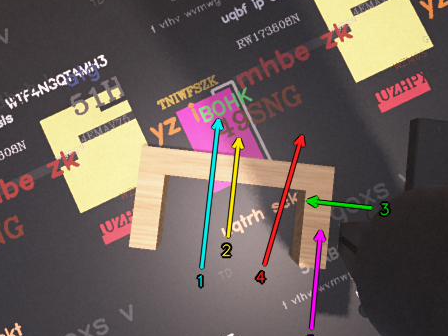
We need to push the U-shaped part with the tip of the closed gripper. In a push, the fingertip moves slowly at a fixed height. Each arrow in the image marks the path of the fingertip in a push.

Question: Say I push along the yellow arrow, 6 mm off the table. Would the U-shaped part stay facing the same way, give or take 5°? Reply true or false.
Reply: true
